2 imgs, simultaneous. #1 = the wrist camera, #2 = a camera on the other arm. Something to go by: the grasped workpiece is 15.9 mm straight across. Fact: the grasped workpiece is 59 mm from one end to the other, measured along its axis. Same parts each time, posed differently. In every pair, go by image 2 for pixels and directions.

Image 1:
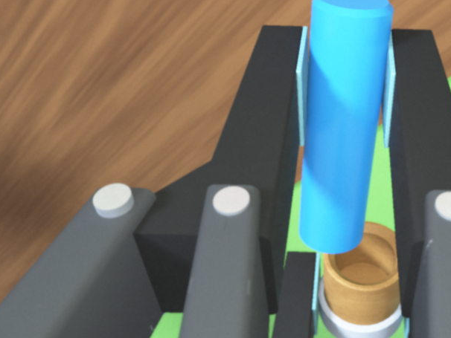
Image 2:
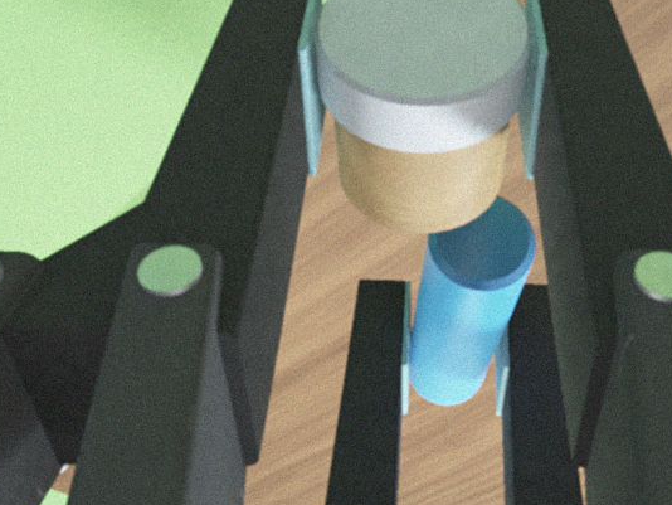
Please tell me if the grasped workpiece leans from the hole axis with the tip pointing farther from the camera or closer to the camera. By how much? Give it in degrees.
Closer, 10 deg
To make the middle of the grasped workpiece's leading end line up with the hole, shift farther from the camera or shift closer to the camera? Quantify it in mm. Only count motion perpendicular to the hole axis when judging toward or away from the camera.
Farther, 2.7 mm
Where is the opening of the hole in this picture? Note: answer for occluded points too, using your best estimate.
(421, 168)
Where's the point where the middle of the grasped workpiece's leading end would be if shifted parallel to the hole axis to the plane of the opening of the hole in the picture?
(488, 187)

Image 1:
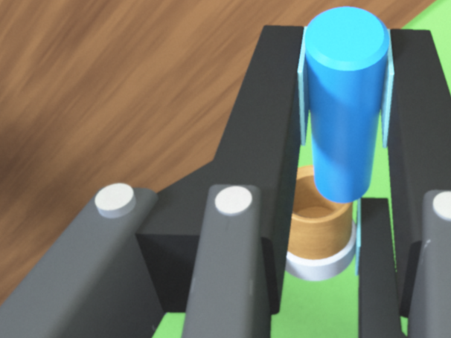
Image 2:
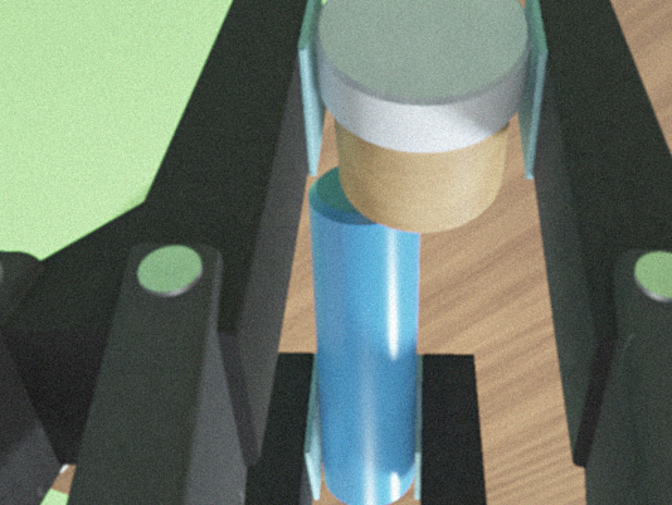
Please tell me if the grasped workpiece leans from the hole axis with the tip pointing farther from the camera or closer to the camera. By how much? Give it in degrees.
Farther, 18 deg
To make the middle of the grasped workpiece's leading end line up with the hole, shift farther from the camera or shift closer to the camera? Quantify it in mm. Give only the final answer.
Closer, 1.0 mm
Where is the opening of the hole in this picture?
(421, 168)
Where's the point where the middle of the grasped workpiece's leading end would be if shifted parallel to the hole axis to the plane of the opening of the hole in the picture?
(363, 164)

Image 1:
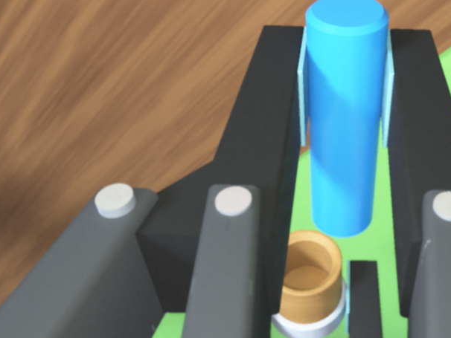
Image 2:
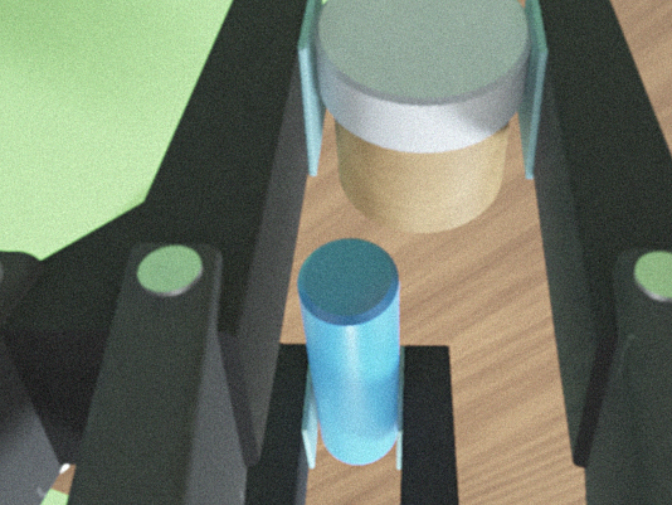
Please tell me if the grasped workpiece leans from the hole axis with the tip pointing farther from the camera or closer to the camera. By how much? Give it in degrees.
Closer, 3 deg
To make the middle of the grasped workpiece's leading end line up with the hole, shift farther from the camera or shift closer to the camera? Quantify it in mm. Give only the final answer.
Farther, 1.1 mm
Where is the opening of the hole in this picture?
(421, 168)
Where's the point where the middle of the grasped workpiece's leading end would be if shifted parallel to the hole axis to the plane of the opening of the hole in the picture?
(339, 178)

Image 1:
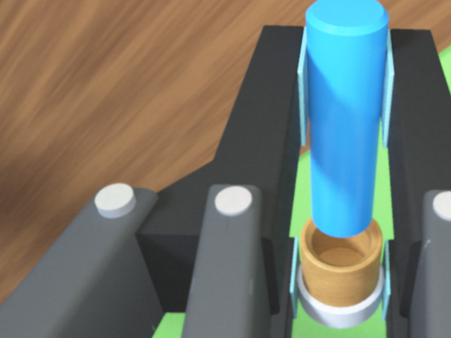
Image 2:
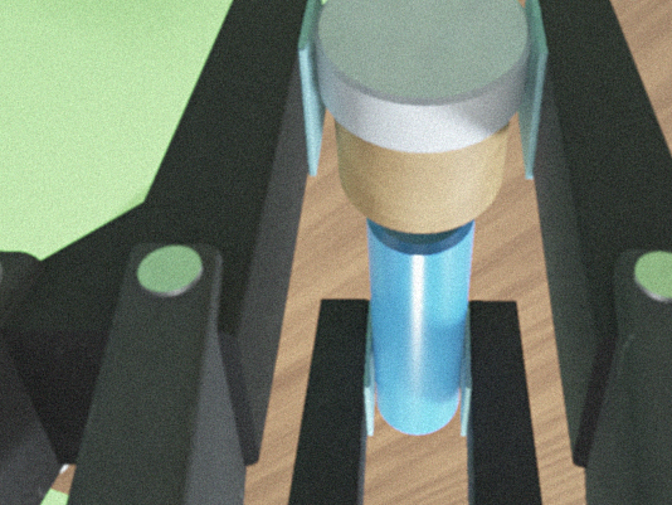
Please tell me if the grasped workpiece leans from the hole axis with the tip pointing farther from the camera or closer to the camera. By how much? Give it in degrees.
0 deg
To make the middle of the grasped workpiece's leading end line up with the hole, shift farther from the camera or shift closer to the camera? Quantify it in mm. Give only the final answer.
0.0 mm
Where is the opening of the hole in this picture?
(421, 168)
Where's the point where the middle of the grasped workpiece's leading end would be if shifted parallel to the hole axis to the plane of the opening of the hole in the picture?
(421, 168)

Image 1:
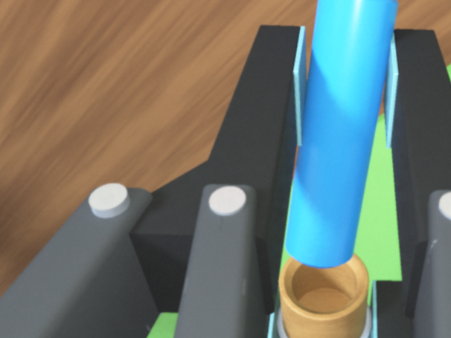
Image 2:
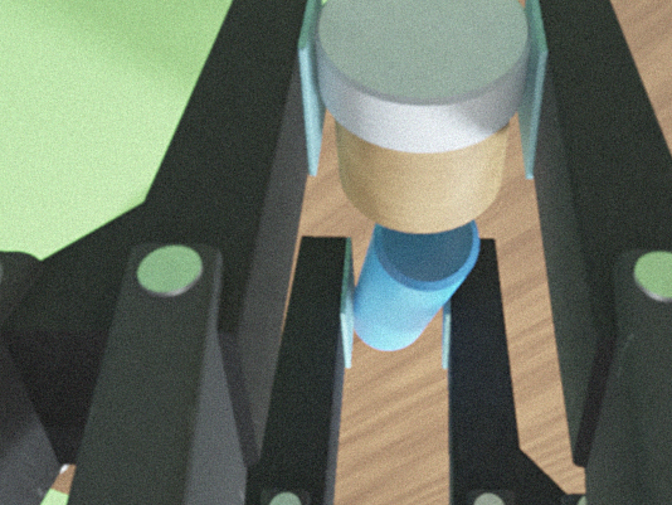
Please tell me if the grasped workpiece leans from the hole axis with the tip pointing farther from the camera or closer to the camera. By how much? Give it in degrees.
Closer, 21 deg
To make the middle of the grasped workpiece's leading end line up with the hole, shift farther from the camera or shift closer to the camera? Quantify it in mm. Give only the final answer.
Farther, 1.9 mm
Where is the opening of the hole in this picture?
(421, 168)
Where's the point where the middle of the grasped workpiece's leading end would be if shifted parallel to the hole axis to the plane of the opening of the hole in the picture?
(429, 179)
